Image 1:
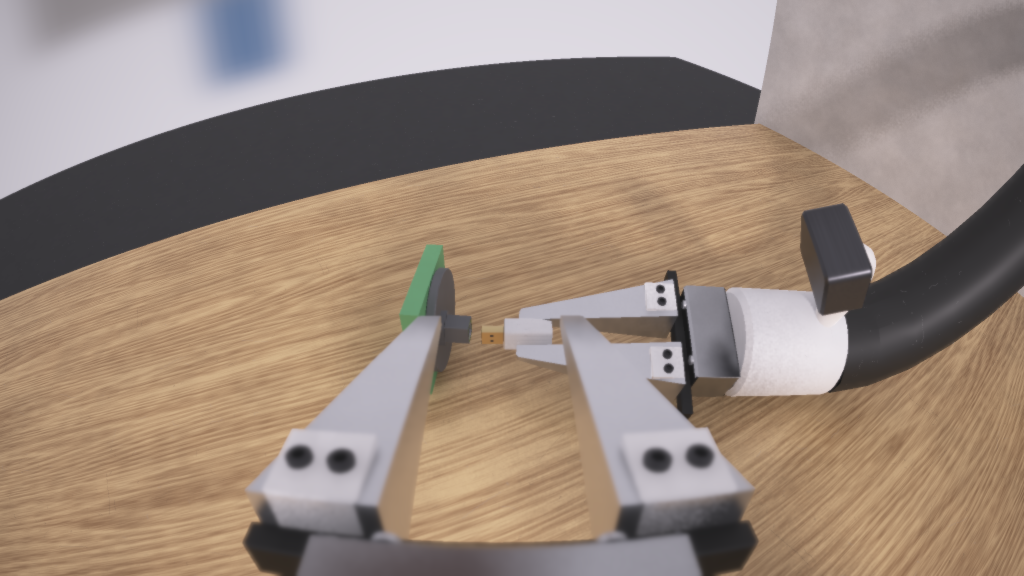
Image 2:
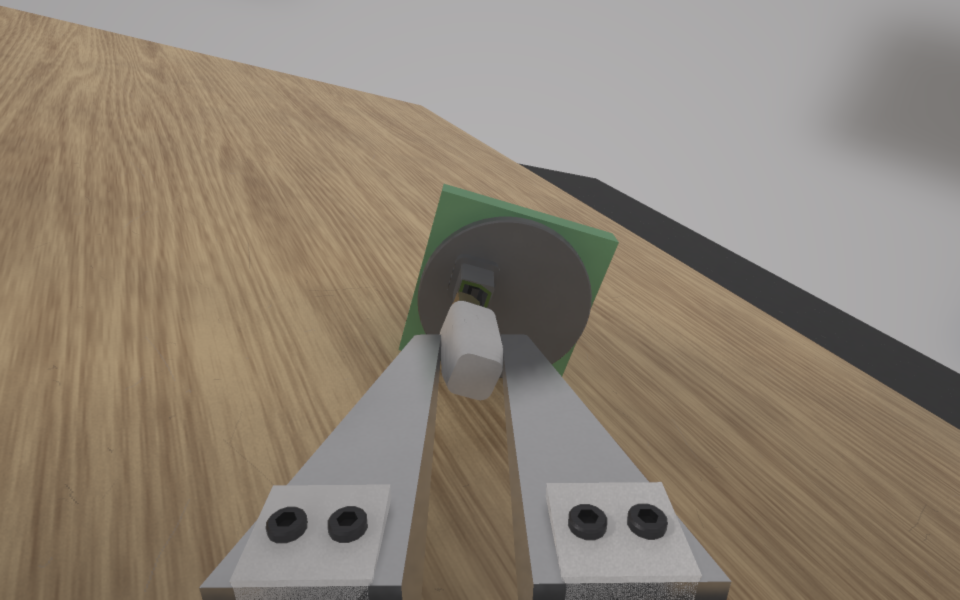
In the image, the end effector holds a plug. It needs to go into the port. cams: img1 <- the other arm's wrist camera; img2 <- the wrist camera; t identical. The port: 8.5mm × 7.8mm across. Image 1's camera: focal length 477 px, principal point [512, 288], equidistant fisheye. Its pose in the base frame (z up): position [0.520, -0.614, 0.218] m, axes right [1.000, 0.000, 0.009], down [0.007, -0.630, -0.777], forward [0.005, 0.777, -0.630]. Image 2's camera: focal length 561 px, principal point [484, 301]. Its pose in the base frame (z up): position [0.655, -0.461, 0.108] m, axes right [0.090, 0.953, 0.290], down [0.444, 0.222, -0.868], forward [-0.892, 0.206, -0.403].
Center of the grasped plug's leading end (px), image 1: [481, 333]
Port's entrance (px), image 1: [470, 329]
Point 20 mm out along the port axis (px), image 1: [506, 332]
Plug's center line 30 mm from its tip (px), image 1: [537, 334]
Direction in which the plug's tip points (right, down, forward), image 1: [-1.00, -0.01, -0.02]
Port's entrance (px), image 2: [473, 299]
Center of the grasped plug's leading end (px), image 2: [464, 305]
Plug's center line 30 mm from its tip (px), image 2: [472, 360]
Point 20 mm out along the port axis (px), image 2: [472, 329]
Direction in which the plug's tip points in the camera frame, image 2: [-0.10, -0.45, 0.89]
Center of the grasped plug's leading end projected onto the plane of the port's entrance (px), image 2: [465, 296]
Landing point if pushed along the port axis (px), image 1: [469, 333]
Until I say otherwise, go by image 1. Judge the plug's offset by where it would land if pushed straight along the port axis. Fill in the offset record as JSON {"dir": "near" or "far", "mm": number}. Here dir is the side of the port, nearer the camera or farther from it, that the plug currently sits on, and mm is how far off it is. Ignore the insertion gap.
{"dir": "near", "mm": 2.0}
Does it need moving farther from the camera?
Yes.
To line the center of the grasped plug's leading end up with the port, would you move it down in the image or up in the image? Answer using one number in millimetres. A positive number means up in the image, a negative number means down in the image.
1.7
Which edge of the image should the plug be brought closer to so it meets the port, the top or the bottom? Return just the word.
top
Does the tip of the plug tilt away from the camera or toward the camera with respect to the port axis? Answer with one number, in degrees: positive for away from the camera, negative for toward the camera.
-4
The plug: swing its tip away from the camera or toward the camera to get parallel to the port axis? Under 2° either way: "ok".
Away
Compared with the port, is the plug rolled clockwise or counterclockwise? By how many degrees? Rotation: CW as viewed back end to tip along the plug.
Clockwise, 5°
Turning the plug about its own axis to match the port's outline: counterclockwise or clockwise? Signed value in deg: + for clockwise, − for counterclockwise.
-5
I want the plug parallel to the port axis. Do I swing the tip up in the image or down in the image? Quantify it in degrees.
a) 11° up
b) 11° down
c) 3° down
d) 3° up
d
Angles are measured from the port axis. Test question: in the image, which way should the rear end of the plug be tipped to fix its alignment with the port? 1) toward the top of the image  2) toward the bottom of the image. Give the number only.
2
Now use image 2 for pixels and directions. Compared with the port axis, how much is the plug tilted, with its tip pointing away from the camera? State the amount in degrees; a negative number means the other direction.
-2
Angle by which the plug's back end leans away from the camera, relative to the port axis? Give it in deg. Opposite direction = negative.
2
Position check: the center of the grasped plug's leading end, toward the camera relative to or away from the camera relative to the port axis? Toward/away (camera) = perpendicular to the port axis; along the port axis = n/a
Toward
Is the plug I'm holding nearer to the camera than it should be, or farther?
It's nearer than it should be.
